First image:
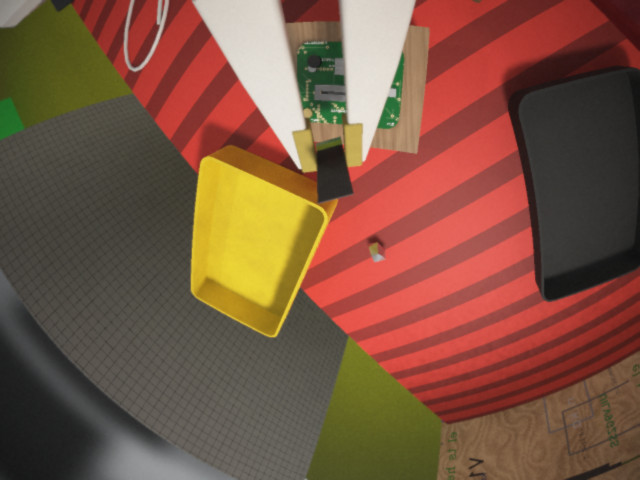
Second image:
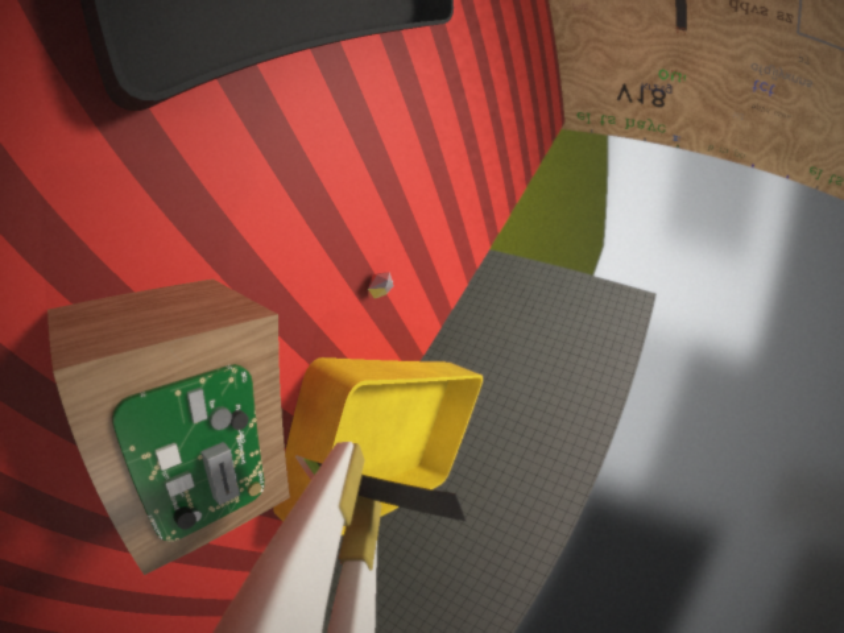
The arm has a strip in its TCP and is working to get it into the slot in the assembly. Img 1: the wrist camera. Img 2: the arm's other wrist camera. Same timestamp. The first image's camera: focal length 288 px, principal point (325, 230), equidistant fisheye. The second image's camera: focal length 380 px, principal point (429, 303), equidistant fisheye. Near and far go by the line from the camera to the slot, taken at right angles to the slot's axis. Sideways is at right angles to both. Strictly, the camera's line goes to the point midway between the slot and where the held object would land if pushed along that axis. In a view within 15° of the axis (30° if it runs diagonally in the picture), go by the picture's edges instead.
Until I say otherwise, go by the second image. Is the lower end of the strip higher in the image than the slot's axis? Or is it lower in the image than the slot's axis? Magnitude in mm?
21.6 mm higher
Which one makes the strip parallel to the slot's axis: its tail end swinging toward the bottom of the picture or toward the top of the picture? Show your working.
Tip at (304, 469)
50 mm back along its center line: (440, 504)
If it were straight, that would be at (427, 554)
The difference has a component of 44.5 px toward the top of the picture
At about 3.56 px/mm, that's 44.5 / 3.56 = 12.5 mm
Its tail end leans asin(12.5 / 50) = 14° that way, so its tip points toward the bottom of the picture
So: down
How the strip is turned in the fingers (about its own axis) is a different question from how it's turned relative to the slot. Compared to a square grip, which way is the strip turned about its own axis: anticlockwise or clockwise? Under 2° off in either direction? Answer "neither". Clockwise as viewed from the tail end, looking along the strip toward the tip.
anticlockwise
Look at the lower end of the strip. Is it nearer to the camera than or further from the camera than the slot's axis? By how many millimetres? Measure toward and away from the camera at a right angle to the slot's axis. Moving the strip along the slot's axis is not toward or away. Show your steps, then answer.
The second image: tip at (304, 469), slot at (225, 479)
The first image: tip at (328, 140), slot at (333, 93)
Let g be the gap along the axis, d the offset away from the second image's camera, and s the offset downward in the second image
s ≈ -21.6 mm
In the second image it looks 14.9 mm out along the axis: 0.74 g + 0.67 d + 0.07 s = 14.9
In the first image it looks 9.3 mm out along the axis: 0.24 g + 0.96 d + 0.15 s = 9.3
Solving: g = 13.4 mm, d = 9.7 mm
So: 9.7 mm further
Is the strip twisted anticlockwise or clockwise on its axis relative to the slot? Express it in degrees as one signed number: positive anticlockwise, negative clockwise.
17
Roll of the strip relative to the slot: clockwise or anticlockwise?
anticlockwise
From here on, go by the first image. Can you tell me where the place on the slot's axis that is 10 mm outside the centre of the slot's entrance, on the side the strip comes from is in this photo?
(328, 94)
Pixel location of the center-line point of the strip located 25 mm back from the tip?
(331, 160)
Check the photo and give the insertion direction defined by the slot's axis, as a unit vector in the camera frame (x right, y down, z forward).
[0.26, -0.50, 0.82]
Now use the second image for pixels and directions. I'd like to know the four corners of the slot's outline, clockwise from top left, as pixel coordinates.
(219, 464), (223, 462), (230, 492), (226, 494)
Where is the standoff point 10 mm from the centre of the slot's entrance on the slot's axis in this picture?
(241, 497)
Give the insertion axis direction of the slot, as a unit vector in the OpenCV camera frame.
[-0.82, -0.27, 0.51]
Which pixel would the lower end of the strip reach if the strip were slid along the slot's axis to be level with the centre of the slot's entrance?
(280, 449)
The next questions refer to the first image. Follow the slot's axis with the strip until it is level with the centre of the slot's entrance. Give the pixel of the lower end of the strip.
(334, 134)
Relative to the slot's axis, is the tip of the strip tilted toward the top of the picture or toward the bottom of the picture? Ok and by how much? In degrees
8° up
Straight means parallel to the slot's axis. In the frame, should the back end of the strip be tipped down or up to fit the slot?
up
